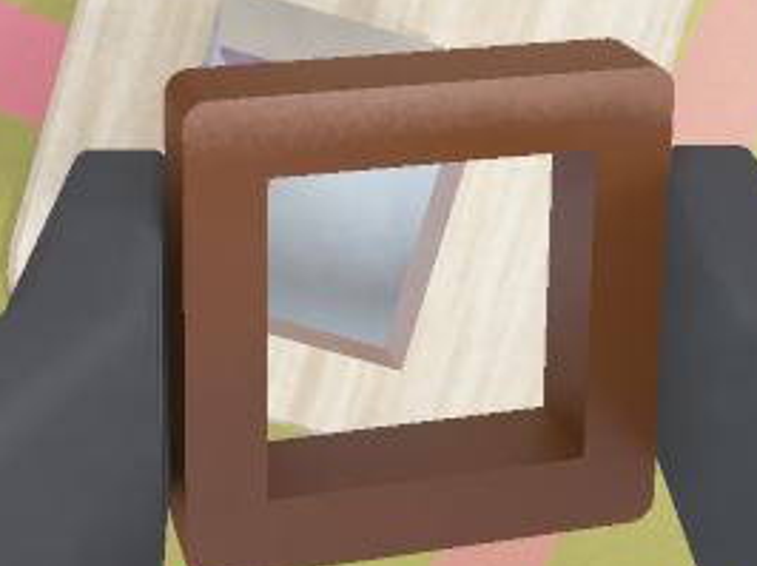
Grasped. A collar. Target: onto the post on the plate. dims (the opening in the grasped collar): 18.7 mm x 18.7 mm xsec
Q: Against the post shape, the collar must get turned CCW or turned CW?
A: CW
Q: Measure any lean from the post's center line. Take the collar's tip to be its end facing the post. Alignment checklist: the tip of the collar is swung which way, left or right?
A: left
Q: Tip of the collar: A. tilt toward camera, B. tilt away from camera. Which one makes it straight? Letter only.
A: B
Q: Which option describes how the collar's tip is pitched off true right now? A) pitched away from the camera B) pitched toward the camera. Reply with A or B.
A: B
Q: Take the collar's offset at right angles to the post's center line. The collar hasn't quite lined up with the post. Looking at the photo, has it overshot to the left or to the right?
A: It has overshot to the right.
